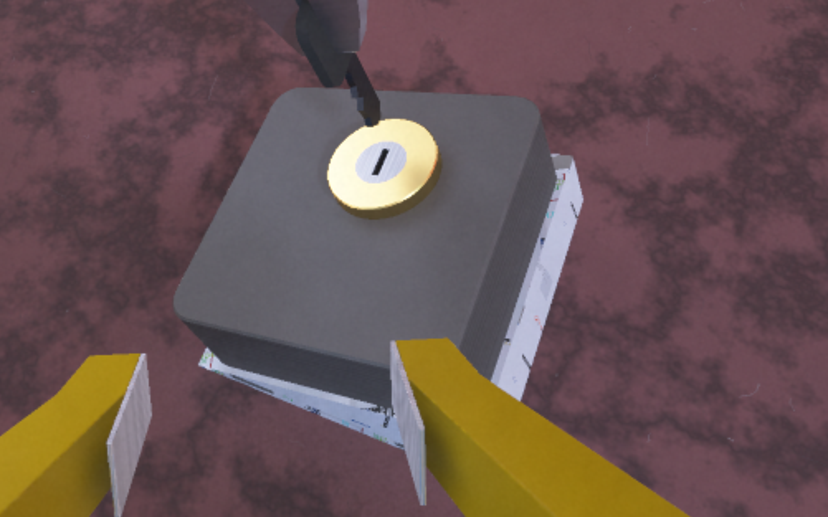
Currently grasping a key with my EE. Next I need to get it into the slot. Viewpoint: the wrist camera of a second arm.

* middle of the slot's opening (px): [380, 162]
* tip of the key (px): [376, 121]
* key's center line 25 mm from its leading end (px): [343, 58]
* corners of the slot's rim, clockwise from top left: [382, 148], [389, 149], [378, 175], [371, 174]
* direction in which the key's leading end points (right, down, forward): [0.42, 0.55, 0.72]
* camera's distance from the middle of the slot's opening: 25.2 cm
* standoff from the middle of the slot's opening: 0.011 m
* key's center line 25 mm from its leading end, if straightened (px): [345, 56]
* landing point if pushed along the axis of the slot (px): [388, 146]
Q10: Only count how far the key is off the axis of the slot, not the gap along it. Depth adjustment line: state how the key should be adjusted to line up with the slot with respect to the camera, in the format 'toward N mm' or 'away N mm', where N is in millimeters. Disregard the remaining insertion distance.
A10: toward 4 mm
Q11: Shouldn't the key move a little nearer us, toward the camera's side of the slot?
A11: Yes
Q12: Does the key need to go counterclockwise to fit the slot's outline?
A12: No
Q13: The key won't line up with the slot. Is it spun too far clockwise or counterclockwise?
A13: It's spun 8° too far counterclockwise.
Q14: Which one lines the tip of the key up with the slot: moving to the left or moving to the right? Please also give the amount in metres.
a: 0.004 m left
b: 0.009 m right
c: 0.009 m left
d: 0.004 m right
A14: a
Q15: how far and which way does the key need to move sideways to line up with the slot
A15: 4 mm left
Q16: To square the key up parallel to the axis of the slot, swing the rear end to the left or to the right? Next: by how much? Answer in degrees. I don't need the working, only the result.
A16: right, 1°
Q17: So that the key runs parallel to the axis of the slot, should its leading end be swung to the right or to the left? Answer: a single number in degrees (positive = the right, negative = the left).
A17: -1
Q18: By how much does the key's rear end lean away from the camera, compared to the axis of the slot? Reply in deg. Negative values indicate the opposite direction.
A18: -1
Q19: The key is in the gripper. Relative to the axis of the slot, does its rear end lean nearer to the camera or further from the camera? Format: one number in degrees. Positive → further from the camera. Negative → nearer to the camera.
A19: -1
